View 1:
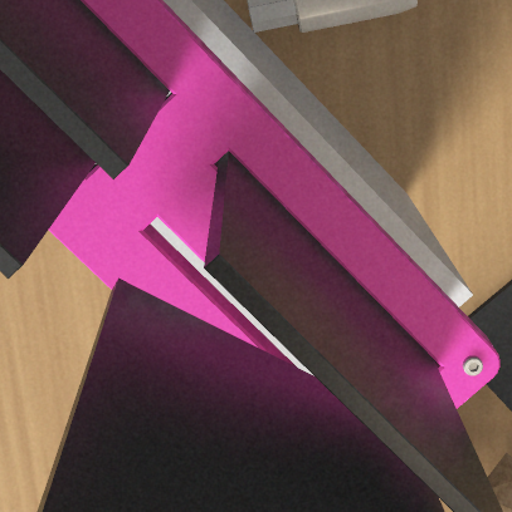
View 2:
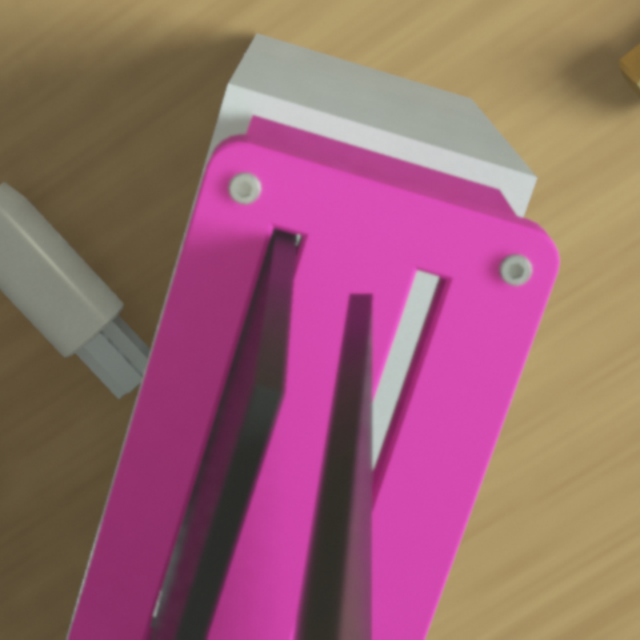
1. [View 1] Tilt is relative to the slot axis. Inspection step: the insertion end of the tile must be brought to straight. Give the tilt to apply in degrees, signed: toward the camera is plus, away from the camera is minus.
3°
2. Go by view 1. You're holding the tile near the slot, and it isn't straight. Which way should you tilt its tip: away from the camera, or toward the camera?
toward
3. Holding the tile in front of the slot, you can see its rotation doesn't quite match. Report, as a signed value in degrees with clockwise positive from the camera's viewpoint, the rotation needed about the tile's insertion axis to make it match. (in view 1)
+17 degrees
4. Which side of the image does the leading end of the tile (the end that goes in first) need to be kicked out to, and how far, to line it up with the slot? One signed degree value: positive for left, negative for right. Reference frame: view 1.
-2°
